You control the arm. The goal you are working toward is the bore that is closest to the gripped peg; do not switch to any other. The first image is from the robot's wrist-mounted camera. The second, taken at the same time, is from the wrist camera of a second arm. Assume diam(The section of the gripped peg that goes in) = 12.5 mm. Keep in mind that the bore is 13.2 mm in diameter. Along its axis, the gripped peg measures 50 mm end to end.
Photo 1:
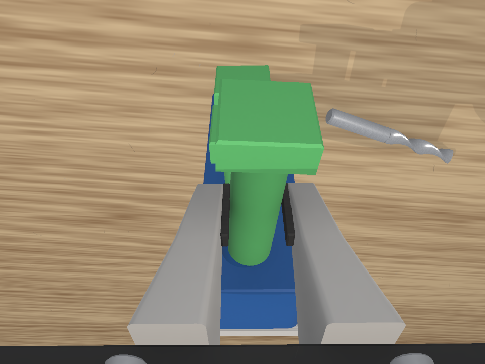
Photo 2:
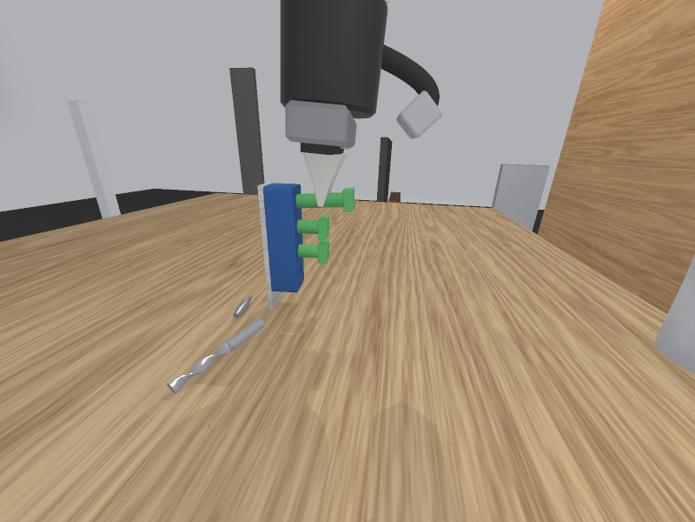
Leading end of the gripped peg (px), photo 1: (249, 245)
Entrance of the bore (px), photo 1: (244, 247)
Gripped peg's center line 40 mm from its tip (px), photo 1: (262, 147)
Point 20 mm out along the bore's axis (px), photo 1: (243, 202)
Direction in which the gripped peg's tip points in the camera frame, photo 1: [-0.05, 0.64, 0.77]
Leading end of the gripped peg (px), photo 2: (298, 201)
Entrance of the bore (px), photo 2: (297, 200)
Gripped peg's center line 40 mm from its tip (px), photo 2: (342, 199)
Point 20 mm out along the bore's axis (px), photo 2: (319, 201)
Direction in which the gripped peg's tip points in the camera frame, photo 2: [-0.99, 0.00, 0.15]
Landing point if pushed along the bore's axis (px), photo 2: (297, 201)
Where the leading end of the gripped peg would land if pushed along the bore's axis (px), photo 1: (249, 247)
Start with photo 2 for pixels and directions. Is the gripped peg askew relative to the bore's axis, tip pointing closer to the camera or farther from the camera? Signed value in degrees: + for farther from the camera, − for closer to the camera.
+4.4
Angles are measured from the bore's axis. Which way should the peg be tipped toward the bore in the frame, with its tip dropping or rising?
rising
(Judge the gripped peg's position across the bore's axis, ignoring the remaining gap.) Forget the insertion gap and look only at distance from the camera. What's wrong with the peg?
Too close to the camera.
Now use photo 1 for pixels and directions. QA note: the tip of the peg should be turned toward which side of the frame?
Right
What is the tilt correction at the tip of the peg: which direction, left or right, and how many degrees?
Right, 3.7°
